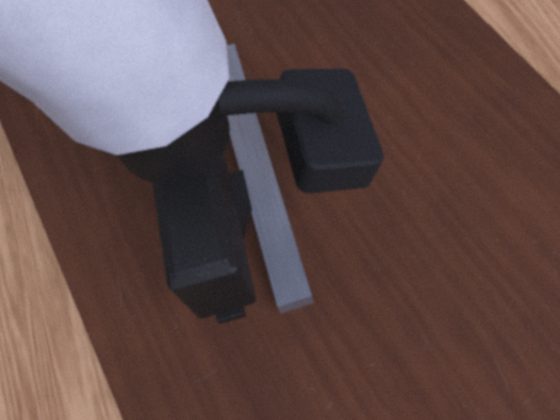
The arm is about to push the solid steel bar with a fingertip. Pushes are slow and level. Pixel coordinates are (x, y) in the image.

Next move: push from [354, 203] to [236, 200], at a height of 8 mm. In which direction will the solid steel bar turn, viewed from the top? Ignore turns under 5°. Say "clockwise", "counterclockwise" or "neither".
clockwise

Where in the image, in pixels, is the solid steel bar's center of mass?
[255, 164]
